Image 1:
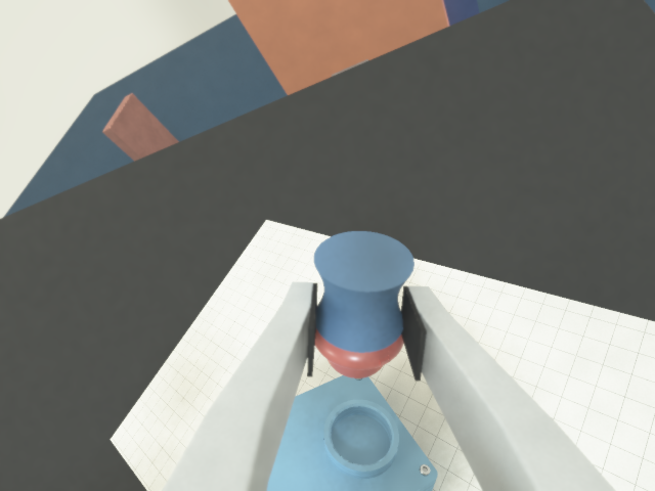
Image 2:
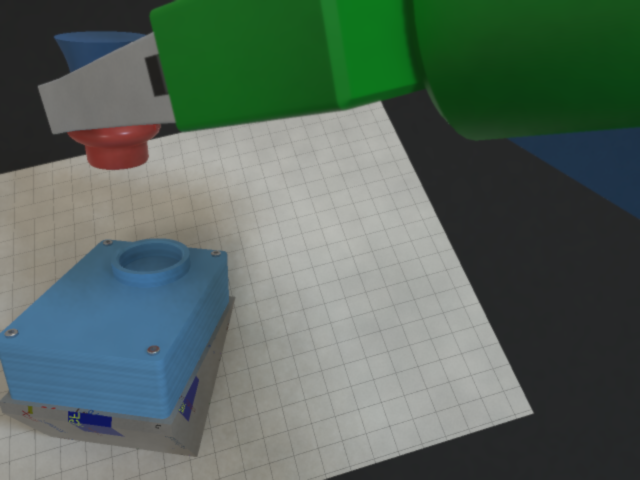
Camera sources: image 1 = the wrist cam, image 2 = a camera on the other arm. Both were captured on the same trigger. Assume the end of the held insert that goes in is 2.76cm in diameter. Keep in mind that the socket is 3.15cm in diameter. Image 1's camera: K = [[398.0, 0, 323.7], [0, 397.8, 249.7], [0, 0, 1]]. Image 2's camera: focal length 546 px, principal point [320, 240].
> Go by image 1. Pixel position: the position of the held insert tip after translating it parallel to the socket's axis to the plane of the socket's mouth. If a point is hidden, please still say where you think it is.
[350, 415]

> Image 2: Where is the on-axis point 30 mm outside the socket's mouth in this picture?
[144, 201]

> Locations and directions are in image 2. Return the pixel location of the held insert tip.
[119, 160]

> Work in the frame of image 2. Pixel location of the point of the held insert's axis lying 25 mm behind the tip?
[112, 107]

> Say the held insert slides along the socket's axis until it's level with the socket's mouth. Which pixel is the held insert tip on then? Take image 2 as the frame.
[131, 253]

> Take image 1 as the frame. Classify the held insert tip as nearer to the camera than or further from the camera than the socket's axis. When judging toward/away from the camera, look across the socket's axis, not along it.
Further

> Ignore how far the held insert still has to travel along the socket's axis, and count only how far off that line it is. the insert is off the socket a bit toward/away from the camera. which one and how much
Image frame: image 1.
away, 9 mm

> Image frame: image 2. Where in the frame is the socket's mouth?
[150, 255]

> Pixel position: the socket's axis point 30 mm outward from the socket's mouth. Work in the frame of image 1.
[365, 398]

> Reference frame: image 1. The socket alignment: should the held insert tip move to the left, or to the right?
Right

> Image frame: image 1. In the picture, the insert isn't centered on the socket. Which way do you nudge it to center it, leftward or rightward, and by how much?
Rightward, 6 mm

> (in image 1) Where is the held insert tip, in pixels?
[355, 354]

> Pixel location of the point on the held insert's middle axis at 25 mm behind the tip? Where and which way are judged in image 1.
[358, 315]

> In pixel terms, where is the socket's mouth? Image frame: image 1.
[361, 432]

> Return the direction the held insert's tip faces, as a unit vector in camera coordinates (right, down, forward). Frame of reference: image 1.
[-0.01, 0.81, 0.58]
